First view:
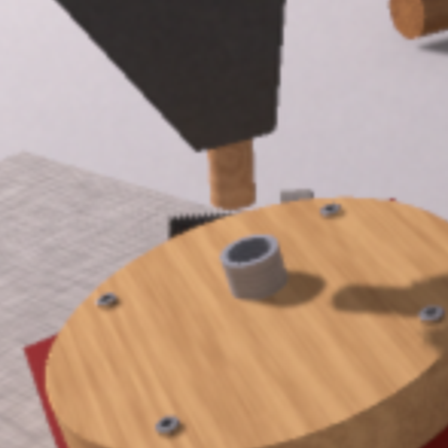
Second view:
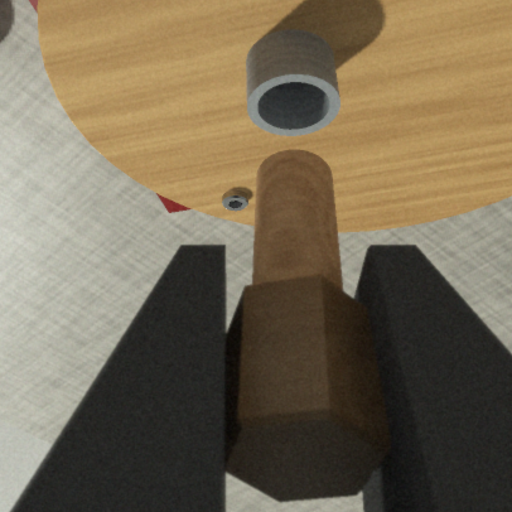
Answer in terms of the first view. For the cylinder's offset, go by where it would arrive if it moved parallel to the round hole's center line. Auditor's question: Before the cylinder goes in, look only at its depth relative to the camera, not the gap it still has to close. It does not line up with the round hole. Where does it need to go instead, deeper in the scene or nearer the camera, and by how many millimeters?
Nearer the camera, 1 mm
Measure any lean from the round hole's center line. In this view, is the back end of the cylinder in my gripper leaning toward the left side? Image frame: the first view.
No
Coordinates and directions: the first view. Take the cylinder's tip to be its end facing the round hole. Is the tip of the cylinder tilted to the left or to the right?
The tip is tilted to the left.
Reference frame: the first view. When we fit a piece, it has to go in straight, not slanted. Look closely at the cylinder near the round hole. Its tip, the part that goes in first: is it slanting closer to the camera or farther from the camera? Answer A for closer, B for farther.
A
